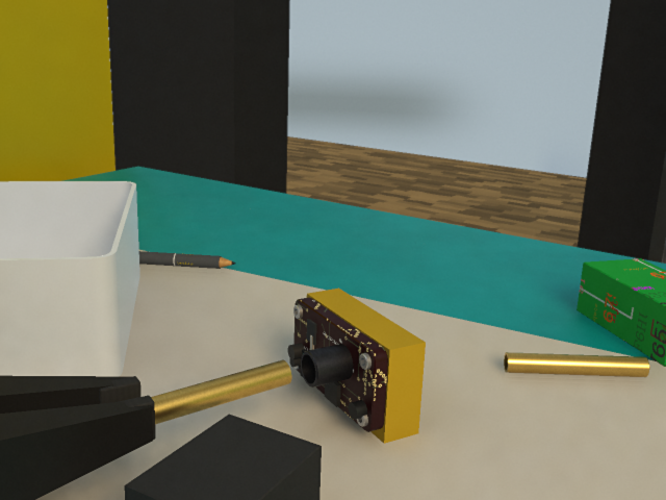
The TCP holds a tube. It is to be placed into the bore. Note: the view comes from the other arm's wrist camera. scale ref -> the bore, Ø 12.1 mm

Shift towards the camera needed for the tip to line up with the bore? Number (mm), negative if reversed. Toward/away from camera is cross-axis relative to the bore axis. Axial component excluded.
0

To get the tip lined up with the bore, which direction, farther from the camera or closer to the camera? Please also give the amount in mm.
0 mm

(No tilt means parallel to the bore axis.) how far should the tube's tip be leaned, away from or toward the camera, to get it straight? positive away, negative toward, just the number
-3.1°
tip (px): (285, 372)
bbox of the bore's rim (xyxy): [301, 354, 315, 384]
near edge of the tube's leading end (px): (290, 370)
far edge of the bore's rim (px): (302, 370)
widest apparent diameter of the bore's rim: 30 px
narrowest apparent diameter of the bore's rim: 13 px
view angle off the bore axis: 64.3 degrees
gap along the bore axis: 10 mm
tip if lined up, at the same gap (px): (285, 374)
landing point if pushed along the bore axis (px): (308, 367)
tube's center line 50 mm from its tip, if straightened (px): (163, 398)
